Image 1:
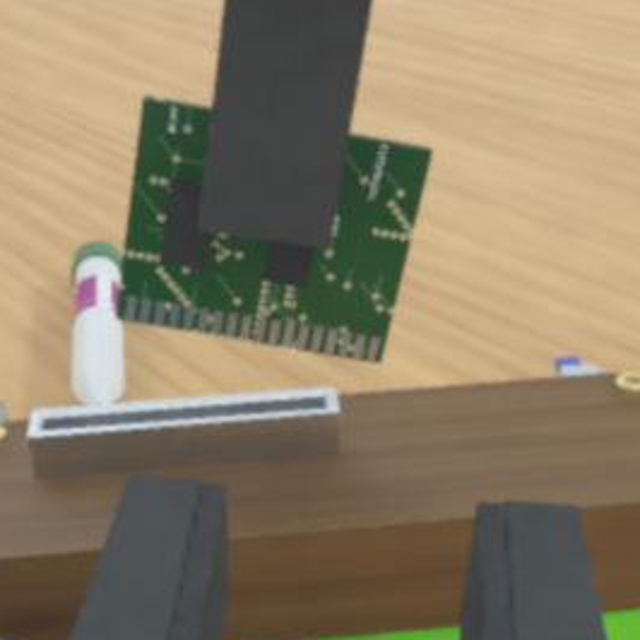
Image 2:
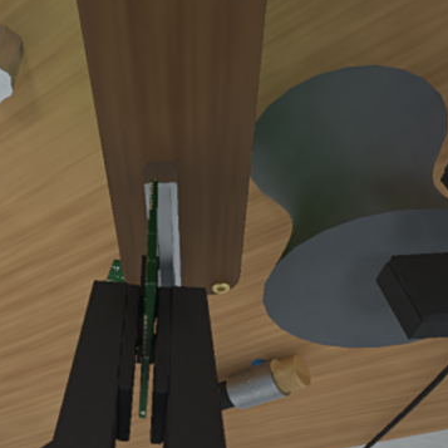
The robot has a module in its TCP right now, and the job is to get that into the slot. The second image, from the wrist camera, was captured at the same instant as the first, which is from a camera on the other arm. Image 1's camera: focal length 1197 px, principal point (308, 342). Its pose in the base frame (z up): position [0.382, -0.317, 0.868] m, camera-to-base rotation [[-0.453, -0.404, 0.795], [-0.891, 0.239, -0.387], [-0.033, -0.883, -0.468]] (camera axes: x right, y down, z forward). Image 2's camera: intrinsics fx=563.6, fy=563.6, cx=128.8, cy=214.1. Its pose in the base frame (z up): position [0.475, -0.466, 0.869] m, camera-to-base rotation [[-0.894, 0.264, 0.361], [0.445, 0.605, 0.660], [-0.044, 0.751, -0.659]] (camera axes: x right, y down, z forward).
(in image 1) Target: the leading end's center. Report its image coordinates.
(249, 339)
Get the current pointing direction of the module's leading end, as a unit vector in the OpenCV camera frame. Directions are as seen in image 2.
[0.05, -0.59, 0.81]
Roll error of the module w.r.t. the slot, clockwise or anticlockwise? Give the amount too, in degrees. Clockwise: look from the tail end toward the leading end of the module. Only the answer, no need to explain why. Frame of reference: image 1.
6° clockwise
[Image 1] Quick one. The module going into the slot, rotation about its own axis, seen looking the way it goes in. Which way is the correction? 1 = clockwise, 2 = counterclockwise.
2
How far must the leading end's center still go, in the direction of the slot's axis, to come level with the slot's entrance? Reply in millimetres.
9.1 mm
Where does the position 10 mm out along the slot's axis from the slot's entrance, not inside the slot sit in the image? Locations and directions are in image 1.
(178, 348)
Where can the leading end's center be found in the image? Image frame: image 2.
(150, 248)
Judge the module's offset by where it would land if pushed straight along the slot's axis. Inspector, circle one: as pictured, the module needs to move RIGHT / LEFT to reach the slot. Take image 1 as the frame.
Left
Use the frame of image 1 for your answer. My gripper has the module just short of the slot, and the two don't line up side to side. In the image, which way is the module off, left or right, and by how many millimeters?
Right, 9.8 mm
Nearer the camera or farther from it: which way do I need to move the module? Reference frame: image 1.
Nearer the camera.
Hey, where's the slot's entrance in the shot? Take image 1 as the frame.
(184, 411)
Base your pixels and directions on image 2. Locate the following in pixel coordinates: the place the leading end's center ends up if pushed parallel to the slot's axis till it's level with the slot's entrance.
(151, 218)
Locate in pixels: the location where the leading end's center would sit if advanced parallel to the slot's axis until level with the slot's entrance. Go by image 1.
(252, 395)
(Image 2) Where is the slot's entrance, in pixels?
(164, 243)
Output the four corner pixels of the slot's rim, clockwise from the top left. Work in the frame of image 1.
(43, 415), (323, 393), (326, 406), (41, 429)
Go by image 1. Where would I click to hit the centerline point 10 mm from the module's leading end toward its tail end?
(261, 275)
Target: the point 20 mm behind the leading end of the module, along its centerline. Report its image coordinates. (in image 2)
(148, 311)
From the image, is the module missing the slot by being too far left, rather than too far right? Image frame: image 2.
Yes
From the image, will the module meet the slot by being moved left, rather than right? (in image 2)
No
